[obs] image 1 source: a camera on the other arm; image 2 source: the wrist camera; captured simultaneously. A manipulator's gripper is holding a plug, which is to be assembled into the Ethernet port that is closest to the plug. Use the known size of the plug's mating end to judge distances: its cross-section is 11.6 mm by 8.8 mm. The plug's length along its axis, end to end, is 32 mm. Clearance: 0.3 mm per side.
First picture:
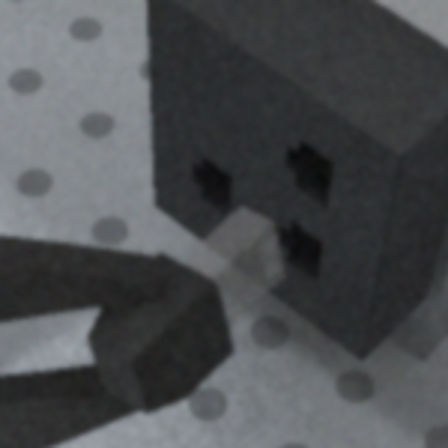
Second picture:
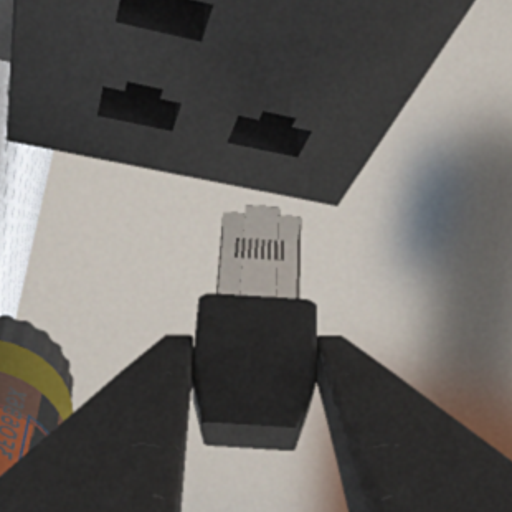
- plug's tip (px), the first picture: (264, 240)
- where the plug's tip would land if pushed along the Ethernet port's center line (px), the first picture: (327, 184)
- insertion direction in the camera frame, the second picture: [0.04, -0.81, 0.58]
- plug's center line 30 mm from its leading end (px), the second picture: (251, 419)
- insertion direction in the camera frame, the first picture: [0.65, -0.62, 0.45]
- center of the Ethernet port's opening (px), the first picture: (313, 174)
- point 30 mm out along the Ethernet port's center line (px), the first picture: (184, 289)
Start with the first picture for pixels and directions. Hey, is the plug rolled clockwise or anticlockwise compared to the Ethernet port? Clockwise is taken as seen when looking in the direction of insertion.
anticlockwise
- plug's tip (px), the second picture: (261, 225)
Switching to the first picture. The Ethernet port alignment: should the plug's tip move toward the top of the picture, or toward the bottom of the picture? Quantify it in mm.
up, 3 mm
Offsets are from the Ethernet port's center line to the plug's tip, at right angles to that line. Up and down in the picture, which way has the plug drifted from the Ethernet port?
Down
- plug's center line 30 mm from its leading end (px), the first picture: (128, 366)
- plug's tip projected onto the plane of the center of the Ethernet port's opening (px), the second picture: (264, 147)
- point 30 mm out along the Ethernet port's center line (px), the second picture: (263, 305)
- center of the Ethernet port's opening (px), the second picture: (269, 137)
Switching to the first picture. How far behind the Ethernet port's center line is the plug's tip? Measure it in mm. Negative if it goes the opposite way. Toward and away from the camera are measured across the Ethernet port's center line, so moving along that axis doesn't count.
-1
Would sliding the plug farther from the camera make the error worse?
No
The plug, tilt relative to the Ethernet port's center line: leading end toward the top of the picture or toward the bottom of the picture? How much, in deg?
up, 1°
